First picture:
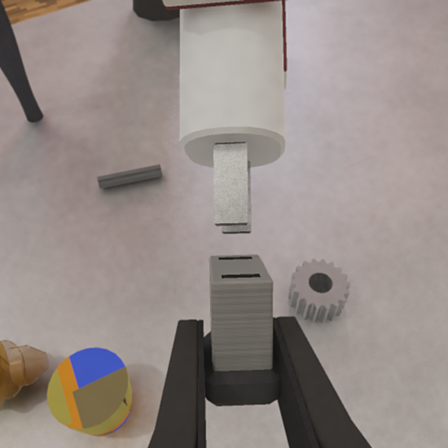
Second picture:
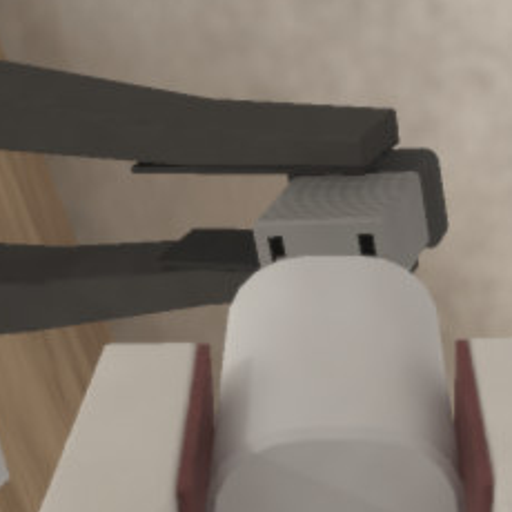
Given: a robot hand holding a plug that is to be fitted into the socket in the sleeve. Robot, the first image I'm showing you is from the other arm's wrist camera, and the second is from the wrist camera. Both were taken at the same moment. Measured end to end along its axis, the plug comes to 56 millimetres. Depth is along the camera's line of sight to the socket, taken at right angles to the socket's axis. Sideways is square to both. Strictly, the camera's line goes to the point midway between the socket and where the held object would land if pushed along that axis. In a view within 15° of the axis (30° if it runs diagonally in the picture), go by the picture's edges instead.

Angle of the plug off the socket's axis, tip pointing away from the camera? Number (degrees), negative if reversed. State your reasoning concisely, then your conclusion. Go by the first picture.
If it were straight, the plug would be seen about 79° from end-on
It's seen about 97° from end-on
Its tail end leans 97 - 79 = 18° farther from the camera, so its tip points closer to the camera
So: -18
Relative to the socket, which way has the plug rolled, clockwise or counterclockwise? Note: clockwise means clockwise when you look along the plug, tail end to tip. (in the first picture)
clockwise
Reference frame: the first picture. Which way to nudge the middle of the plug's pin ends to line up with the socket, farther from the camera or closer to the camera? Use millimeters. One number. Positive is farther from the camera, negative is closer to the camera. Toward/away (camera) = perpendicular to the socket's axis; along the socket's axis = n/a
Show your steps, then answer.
The first picture: tip at (234, 230), socket at (237, 266)
The second picture: tip at (332, 277), socket at (323, 259)
Let g be the gap along the axis, d the offset away from the first picture's camera, and s the offset to the right in the first picture
s ≈ -0.7 mm
In the first picture it looks 7.2 mm out along the axis: 0.96 g + 0.27 d = 7.2
In the second picture it looks 2.2 mm across the axis (right is positive): 0.78 d + 0.62 s = 2.2
Solving: g = 6.6 mm, d = 3.4 mm
So: -3.4
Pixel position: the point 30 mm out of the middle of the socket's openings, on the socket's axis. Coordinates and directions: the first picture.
(236, 106)
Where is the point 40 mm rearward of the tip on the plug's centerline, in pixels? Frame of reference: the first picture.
(232, 41)
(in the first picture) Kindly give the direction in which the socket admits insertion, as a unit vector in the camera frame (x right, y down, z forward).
[0.02, 0.98, 0.19]
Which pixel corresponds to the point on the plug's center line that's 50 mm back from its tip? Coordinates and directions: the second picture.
(335, 488)
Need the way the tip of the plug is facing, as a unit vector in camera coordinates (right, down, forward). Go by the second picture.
[-0.05, -0.48, 0.88]
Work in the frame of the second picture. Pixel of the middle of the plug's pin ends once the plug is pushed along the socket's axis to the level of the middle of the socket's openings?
(347, 256)
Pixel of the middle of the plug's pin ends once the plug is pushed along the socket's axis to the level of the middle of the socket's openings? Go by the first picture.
(234, 261)
